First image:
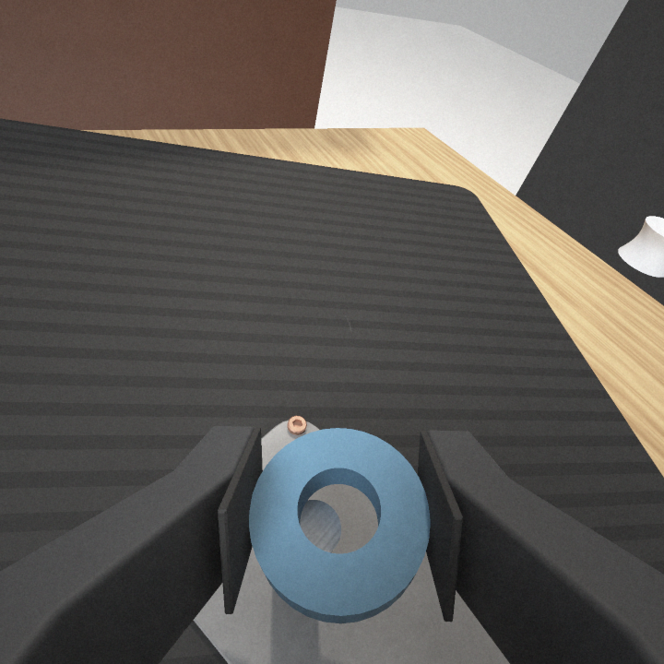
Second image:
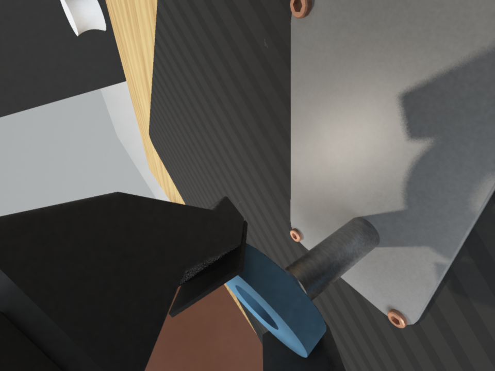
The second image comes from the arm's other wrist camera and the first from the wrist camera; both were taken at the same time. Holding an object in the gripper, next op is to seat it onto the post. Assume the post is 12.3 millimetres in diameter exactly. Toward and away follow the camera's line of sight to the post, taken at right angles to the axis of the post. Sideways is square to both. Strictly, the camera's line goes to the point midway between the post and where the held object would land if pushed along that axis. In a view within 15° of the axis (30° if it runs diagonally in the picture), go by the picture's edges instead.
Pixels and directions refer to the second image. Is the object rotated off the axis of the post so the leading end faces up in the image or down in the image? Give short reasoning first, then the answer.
Leading end at (275,285)
10 mm back along its center line: (252,311)
If it were straight, that would be at (248,305)
The difference has a component of 7.1 px down in the image
At about 3.7 px/mm, that's 7.1 / 3.7 = 1.9 mm
Its back end leans asin(1.9 / 10) = 11° that way, so its leading end points up in the image
So: up
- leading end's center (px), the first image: (338,522)
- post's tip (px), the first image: (314,527)
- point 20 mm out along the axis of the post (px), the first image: (333,493)
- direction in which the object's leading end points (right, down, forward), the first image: [0.01, 0.68, 0.73]
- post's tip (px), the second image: (294,287)
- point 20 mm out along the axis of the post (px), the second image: (241,328)
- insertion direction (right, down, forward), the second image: [0.80, -0.43, 0.41]
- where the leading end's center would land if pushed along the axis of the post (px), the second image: (288,275)
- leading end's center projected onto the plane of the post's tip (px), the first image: (333,530)
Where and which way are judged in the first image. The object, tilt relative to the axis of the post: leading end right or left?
right
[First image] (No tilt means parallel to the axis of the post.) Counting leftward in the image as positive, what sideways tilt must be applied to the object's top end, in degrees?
-11°
